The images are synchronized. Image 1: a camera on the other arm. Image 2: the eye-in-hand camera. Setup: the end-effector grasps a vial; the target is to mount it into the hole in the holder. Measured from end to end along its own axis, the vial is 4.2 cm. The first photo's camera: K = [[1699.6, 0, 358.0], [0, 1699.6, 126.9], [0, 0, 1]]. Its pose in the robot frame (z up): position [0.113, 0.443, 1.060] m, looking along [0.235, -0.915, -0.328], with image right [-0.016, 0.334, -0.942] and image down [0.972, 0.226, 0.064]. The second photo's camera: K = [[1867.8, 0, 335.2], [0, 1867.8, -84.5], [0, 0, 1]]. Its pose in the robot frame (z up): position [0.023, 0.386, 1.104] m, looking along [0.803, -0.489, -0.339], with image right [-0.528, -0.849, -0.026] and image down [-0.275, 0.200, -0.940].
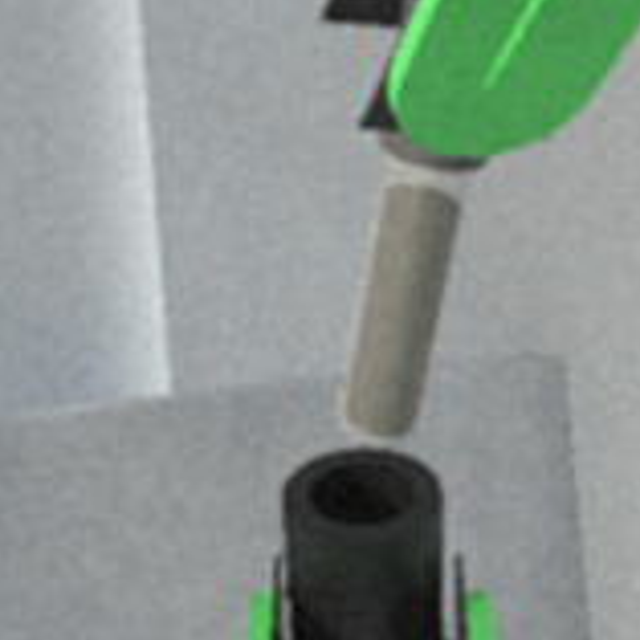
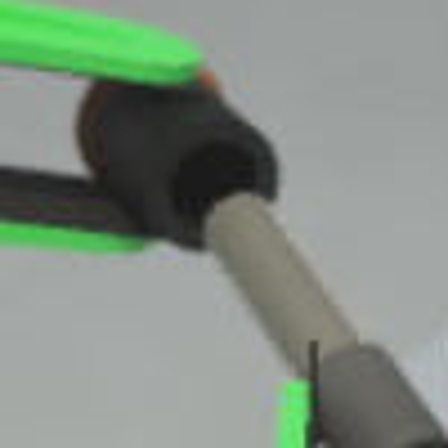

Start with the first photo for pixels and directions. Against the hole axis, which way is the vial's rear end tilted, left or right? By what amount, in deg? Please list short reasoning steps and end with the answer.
Tip at (377, 428)
20 mm back along its center line: (417, 230)
If it were straight, that would be at (371, 235)
The difference has a component of 46.1 px right
At about 11.28 px/mm, that's 46.1 / 11.28 = 4.1 mm
Its rear end leans asin(4.1 / 20) = 12° that way, so its tip points left
So: 12° right
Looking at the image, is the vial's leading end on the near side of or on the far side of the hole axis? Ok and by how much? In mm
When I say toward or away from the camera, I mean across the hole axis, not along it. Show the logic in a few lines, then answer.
The first photo: tip at (377, 428), hole at (361, 493)
The second photo: tip at (237, 223), hole at (213, 186)
Let g be the gap along the axis, d the offset away from the first photo's camera, and s the offset to the right in the first photo
s ≈ 1.7 mm
In the first photo it looks 5.8 mm out along the axis: 0.82 g + 0.58 d = 5.8
In the second photo it looks 1.1 mm across the axis (down is positive): -0.57 d + 0.82 s = 1.1
Solving: g = 6.7 mm, d = 0.5 mm
So: 0.5 mm to the far side
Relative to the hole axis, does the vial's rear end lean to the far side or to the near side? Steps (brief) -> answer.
If it were straight, the vial would be seen about 57° from end-on
It's seen about 62° from end-on
Its rear end leans 62 - 57 = 5° to the far side, so its tip points to the near side
So: far side
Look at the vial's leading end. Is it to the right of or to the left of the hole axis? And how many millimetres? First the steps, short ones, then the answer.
Tip at (377, 428), hole at (361, 493)
Gap along the axis ≈ 6.7 mm
Pushed straight in, it lands at (379, 489)
Its miss has a component of 18.0 px right
Scale that way ≈ 10.62 px/mm
Offset = 18.0 / 10.62 = 1.7 mm
So: 1.7 mm right
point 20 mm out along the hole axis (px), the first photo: (355, 306)
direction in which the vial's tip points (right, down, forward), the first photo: [-0.17, 0.94, 0.31]
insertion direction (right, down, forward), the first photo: [0.03, 0.92, 0.39]
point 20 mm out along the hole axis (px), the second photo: (283, 254)
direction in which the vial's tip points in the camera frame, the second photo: [-0.41, -0.41, 0.81]
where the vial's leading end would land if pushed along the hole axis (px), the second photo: (215, 201)
